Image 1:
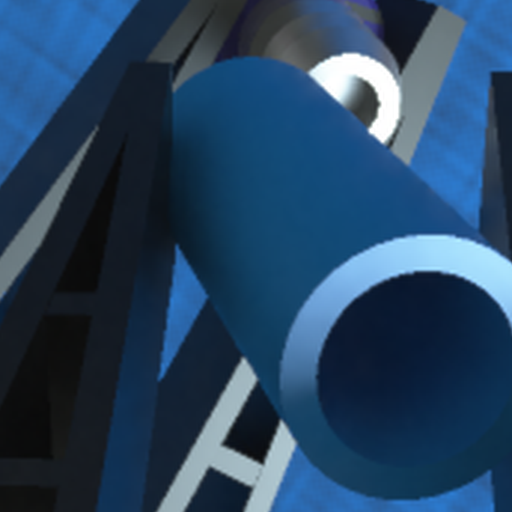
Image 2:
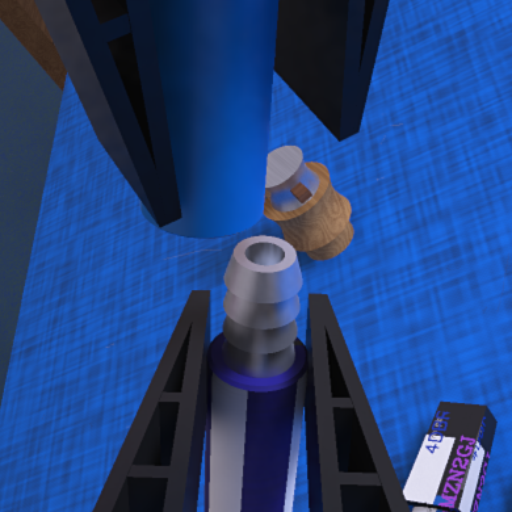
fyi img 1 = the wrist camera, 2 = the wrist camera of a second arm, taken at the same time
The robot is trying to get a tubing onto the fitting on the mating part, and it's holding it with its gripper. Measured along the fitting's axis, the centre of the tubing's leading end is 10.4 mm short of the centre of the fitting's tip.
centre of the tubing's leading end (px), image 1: (246, 157)
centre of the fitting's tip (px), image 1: (346, 107)
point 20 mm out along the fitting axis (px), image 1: (409, 191)
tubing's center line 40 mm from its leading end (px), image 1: (401, 349)
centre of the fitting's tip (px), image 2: (265, 253)
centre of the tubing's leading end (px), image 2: (202, 207)
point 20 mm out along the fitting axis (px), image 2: (273, 122)
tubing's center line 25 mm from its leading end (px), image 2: (207, 8)
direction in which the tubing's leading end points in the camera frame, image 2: [-0.04, 0.81, 0.58]
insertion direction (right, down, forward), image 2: [-0.03, 0.77, 0.63]
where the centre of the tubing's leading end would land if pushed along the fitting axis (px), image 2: (201, 274)
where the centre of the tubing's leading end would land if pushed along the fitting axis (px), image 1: (222, 115)

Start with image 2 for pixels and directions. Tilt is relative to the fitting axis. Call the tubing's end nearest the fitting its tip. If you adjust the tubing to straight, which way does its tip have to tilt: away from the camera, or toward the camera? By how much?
Away from the camera, 4 degrees

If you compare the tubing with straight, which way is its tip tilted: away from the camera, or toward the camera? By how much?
Toward the camera, 4 degrees

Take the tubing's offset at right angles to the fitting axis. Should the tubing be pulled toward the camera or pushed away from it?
pushed

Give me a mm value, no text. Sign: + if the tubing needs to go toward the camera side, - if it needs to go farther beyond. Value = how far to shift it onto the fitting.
-5.3
